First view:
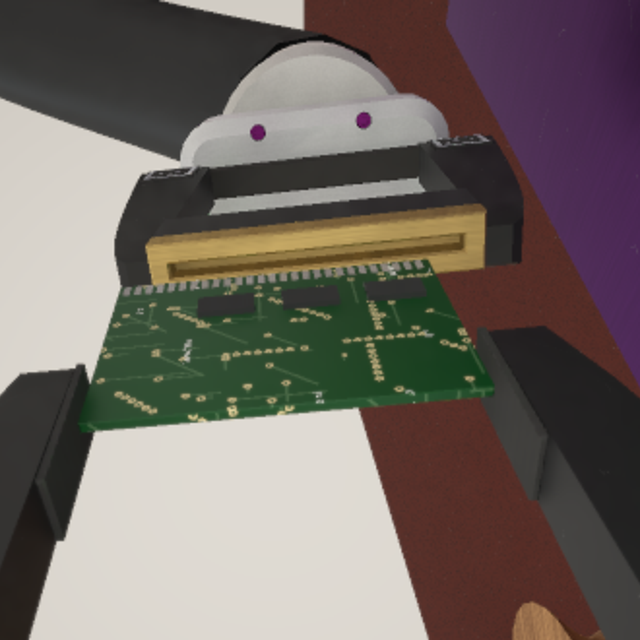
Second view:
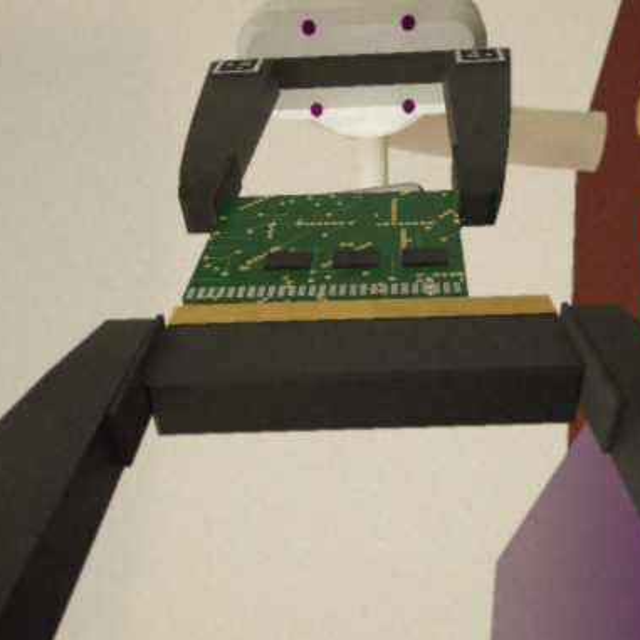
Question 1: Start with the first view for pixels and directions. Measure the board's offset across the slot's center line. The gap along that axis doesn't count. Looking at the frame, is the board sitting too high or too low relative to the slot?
Too low
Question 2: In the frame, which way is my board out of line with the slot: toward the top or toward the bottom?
bottom
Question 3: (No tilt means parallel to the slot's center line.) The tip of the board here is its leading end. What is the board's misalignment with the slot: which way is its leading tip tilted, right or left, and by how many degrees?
Left, 4.4 degrees
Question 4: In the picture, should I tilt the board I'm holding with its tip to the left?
No
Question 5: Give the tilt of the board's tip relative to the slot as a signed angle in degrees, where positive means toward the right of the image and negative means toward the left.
-4.4°
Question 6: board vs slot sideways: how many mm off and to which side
7.4 mm, left
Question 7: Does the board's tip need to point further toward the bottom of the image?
Yes
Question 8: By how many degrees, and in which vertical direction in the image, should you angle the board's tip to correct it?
6.3° down
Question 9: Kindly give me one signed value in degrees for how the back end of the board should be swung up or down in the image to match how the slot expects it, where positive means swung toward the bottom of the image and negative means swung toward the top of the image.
-6.3°
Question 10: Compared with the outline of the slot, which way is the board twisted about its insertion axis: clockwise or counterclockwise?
It's twisted clockwise.
